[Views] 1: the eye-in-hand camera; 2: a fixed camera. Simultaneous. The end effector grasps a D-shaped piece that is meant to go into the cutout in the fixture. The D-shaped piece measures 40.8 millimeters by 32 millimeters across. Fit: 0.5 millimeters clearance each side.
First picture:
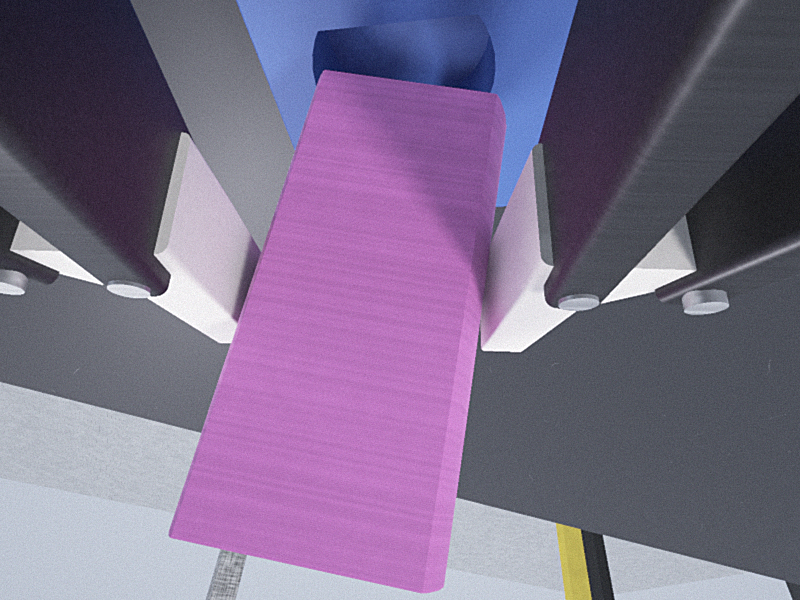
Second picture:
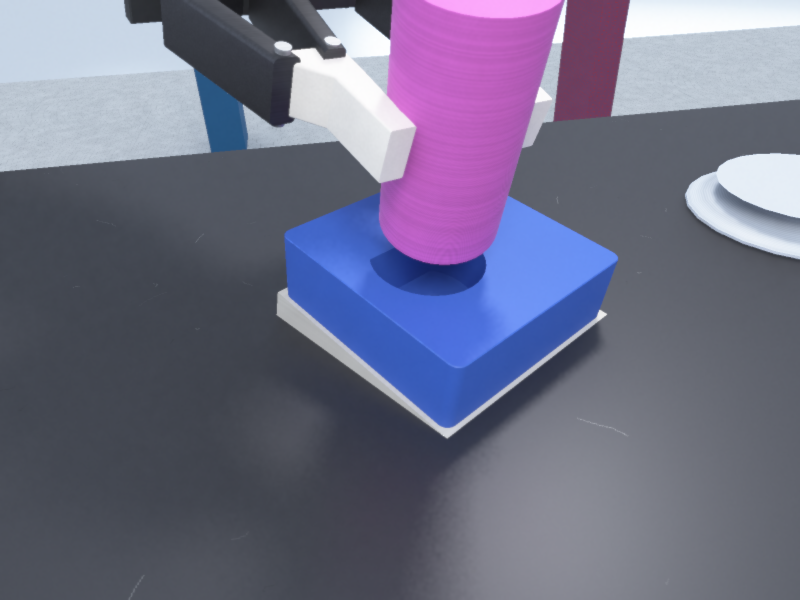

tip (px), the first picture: (408, 125)
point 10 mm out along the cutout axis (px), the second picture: (430, 235)
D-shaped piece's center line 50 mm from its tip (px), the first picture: (357, 348)
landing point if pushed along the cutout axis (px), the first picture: (412, 79)
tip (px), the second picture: (438, 218)
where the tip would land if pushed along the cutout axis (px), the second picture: (433, 257)
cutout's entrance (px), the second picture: (427, 258)
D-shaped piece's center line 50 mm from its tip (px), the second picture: (460, 91)
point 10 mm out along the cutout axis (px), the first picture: (400, 103)

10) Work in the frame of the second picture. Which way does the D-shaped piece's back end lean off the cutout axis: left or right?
right

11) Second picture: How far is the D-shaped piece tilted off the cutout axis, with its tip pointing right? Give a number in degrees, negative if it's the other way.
-2
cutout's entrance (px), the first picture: (403, 76)

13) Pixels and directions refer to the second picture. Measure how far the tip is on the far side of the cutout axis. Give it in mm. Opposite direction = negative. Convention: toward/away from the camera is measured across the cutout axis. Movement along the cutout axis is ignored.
+1.0

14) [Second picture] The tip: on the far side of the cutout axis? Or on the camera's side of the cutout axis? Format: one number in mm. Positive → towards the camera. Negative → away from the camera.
-1.0
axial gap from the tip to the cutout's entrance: 16.4 mm

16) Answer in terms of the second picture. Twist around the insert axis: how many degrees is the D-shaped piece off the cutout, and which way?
8°, clockwise

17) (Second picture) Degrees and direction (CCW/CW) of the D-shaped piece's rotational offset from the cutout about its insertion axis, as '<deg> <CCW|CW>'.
8 CW

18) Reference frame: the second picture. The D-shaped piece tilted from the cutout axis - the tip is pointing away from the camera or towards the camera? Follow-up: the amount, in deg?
away, 13°
